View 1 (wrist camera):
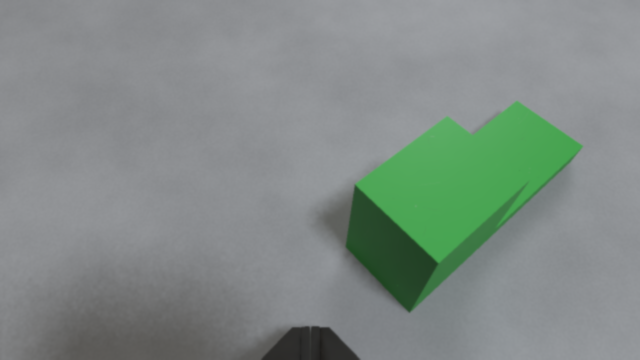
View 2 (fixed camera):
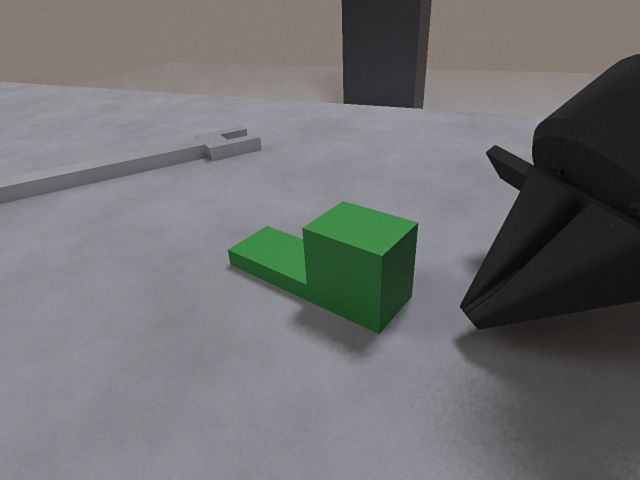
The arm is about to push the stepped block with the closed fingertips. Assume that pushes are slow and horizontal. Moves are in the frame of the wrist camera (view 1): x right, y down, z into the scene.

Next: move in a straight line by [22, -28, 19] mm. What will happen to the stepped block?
It slides, and turns clockwise by about 10° (seen from above).

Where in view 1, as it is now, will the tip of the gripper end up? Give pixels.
[382, 222]

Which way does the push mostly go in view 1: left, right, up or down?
up
